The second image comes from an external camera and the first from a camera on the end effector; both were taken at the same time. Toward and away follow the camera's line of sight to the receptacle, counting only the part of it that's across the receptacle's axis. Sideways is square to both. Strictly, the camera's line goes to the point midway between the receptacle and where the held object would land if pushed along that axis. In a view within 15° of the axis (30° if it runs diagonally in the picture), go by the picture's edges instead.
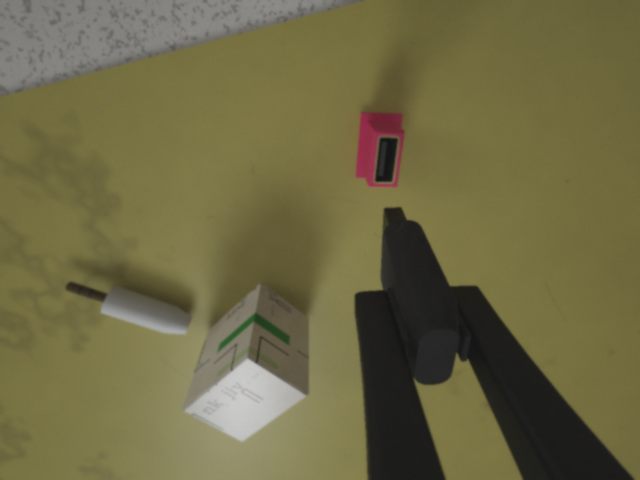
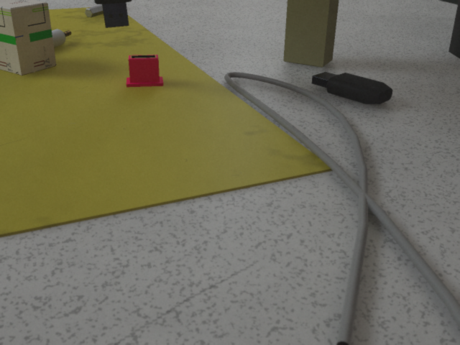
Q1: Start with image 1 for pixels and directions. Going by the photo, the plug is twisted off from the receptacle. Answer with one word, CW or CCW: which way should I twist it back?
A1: CW

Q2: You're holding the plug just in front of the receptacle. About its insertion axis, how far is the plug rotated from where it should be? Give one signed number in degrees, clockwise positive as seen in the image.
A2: -4.7°

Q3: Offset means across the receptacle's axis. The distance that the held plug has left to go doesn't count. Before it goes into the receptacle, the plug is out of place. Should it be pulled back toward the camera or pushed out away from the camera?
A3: Pulled back

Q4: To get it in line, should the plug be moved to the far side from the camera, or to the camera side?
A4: To the camera side, 11 mm.

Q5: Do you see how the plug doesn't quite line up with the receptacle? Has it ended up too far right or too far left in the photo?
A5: It's ended up too far left.

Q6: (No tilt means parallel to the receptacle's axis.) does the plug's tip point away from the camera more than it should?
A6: no

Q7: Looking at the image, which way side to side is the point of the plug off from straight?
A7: Right

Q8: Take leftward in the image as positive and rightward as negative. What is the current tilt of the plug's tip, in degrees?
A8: -2.1°
